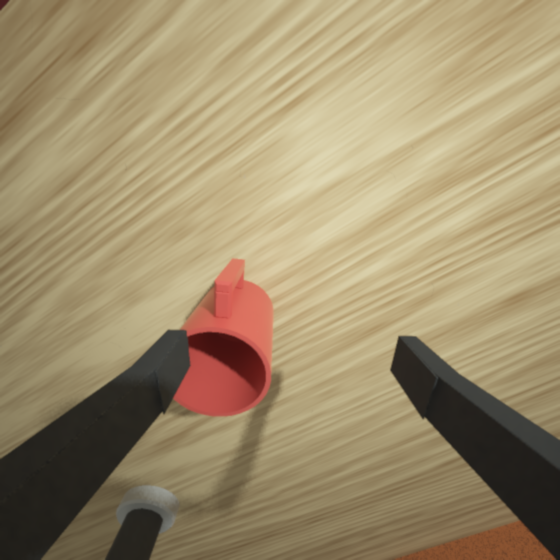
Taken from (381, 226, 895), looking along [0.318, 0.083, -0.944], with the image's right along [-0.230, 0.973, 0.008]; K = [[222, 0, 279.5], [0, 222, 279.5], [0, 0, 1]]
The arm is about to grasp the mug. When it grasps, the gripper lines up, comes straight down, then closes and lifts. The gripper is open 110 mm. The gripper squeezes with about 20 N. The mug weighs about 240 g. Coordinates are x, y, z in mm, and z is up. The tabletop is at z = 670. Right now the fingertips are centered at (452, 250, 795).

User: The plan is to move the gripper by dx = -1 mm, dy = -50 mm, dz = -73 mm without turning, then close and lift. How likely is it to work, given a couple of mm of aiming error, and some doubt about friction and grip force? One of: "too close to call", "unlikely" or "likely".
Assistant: likely
